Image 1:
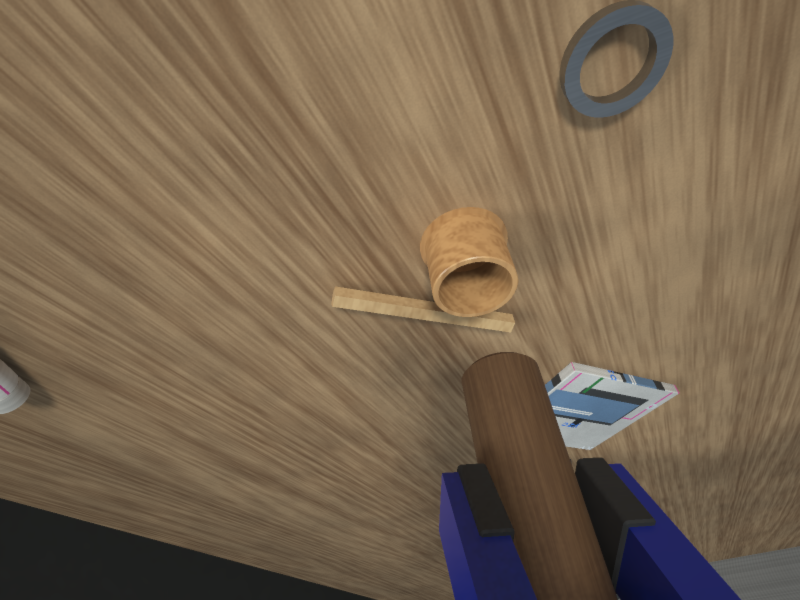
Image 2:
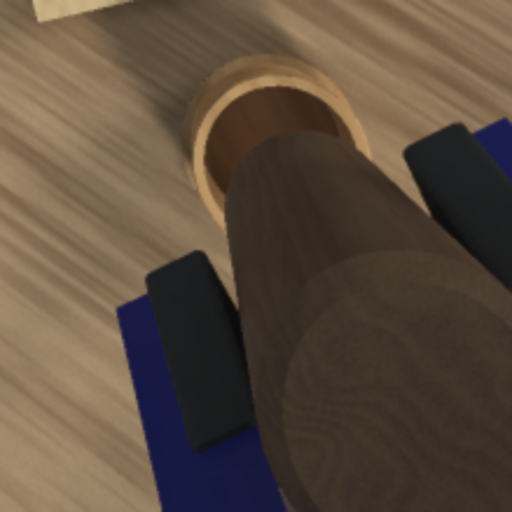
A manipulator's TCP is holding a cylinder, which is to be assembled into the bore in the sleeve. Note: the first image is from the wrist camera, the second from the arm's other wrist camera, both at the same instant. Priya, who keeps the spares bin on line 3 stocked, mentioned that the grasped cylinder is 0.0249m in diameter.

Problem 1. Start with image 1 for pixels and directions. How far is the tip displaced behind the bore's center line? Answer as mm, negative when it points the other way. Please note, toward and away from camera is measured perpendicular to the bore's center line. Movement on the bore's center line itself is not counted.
-1.2

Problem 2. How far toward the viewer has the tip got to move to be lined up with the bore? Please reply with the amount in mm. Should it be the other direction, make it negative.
-1.2
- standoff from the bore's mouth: 38.4 mm
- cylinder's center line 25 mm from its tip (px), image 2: (329, 254)
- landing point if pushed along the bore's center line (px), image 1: (476, 287)
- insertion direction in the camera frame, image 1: [-0.08, -0.74, 0.67]
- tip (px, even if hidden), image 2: (307, 213)
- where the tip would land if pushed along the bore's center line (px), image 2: (284, 170)
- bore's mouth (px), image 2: (280, 163)
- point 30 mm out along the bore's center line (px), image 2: (297, 194)
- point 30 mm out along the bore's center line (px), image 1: (492, 352)
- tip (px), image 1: (498, 371)

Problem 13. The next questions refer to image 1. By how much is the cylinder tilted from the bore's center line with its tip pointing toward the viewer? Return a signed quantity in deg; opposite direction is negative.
0
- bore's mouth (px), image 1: (475, 289)
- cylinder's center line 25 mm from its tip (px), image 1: (517, 443)
